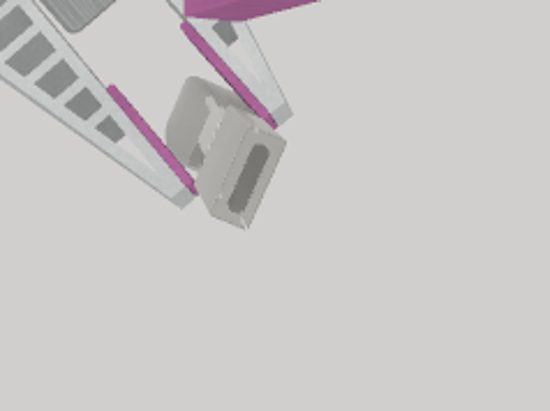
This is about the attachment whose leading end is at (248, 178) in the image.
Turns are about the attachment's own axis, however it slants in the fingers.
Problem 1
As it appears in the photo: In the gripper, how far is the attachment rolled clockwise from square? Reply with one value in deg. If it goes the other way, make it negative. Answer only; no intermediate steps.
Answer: -27

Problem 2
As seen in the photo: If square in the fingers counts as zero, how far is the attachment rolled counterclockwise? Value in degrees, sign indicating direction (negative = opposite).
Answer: 27
